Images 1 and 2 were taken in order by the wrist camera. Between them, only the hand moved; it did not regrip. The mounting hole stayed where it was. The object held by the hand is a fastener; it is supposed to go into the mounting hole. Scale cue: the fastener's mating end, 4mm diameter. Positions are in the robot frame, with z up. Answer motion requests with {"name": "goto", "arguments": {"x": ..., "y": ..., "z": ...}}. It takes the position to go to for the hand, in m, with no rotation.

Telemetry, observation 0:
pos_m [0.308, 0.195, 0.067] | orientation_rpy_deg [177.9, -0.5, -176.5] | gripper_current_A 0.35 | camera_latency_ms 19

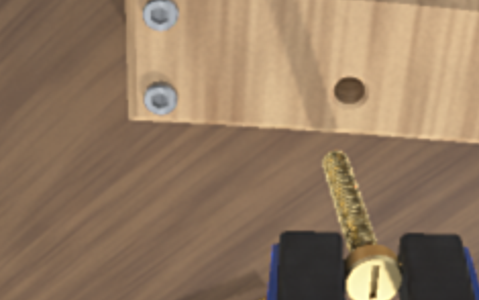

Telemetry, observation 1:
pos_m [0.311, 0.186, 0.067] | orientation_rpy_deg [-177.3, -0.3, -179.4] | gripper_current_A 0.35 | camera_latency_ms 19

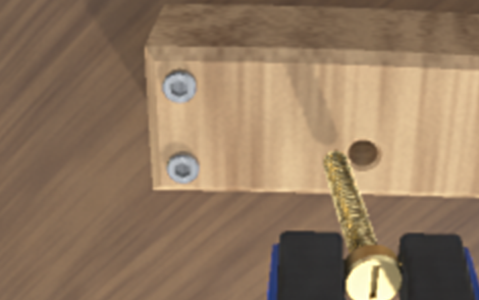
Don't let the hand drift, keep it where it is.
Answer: {"name": "goto", "arguments": {"x": 0.311, "y": 0.186, "z": 0.067}}

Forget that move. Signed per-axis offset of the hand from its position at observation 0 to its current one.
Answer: [0.003, -0.009, 0.000]

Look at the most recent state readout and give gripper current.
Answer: 0.35 A

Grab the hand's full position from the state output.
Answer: [0.311, 0.186, 0.067]
